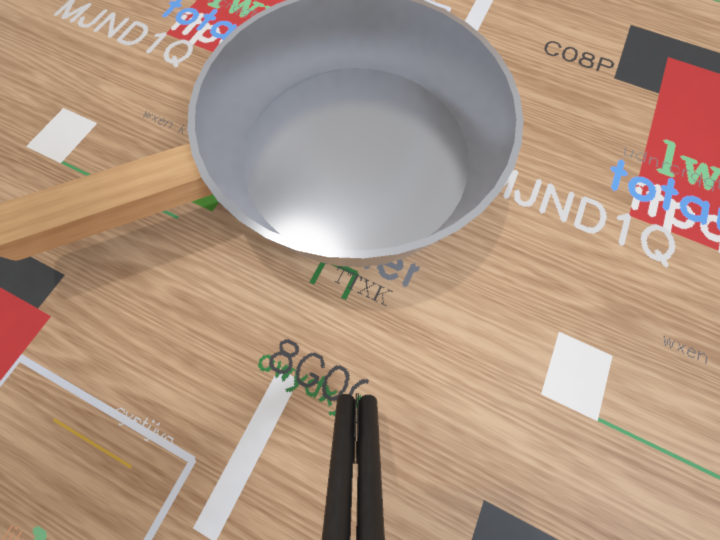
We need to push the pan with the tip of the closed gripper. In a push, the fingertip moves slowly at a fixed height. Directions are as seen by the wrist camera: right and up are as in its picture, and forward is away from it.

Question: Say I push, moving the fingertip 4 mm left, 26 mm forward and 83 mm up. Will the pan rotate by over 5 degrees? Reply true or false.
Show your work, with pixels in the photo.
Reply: The push goes from (356, 405) to (350, 224).
In the photo, it goes mostly up.
The center of mass is at (346, 145). Projected to the push's height, it's at (345, 135).
The push's line passes through the center of mass.
Pushing up, through the center of mass, slides it with almost no turn.
Answer: false
